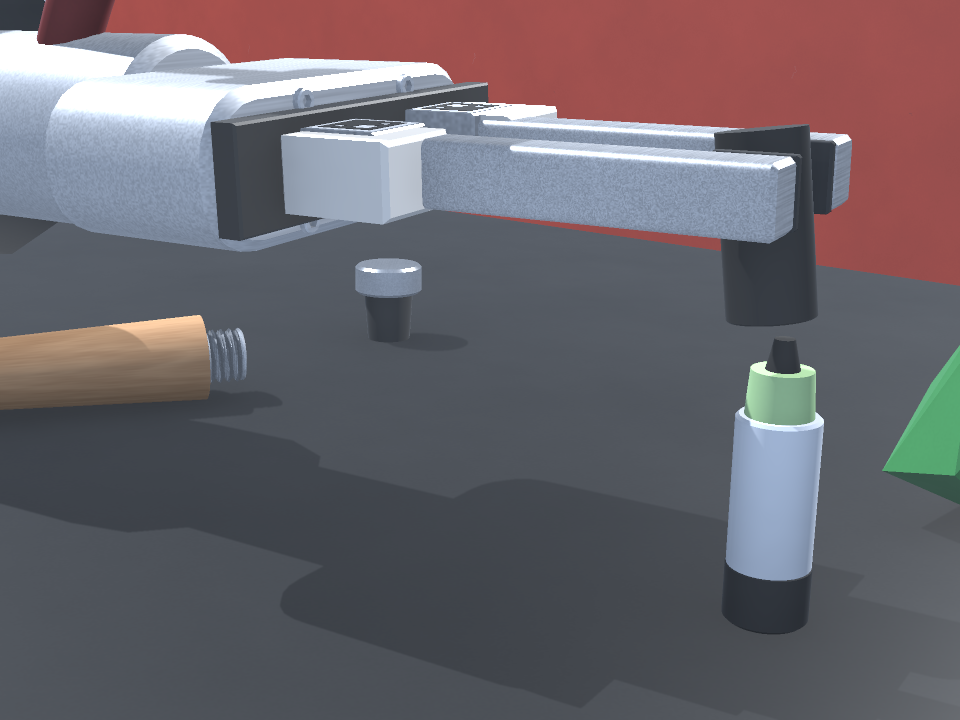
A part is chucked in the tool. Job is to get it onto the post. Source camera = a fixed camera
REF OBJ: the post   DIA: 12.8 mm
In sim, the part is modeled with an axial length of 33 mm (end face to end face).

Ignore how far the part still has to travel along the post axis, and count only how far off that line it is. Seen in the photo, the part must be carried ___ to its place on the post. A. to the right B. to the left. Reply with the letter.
A
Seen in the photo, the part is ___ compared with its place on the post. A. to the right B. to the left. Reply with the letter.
B
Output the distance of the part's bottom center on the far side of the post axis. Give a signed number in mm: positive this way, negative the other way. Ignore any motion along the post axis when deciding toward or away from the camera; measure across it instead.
-6
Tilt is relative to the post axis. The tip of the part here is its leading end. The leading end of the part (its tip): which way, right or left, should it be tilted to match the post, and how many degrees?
Left, 7°
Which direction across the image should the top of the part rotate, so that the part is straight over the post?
Right
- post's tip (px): x=785, y=338
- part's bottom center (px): x=771, y=318
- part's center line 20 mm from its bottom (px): x=765, y=203
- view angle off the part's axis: 80 degrees
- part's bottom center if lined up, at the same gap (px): x=787, y=311
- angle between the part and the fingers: 83 degrees
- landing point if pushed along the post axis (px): x=769, y=345
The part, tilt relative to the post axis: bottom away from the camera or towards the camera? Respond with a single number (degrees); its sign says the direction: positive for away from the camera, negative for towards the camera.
-2
